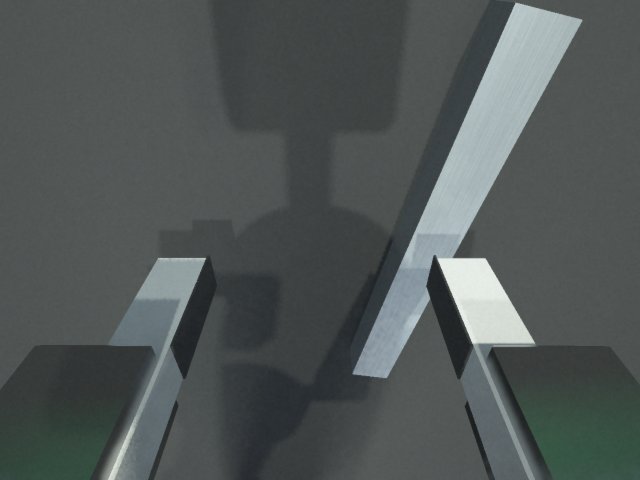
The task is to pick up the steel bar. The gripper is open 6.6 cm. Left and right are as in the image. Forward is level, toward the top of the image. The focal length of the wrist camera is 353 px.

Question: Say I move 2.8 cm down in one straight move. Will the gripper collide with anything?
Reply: Yes.
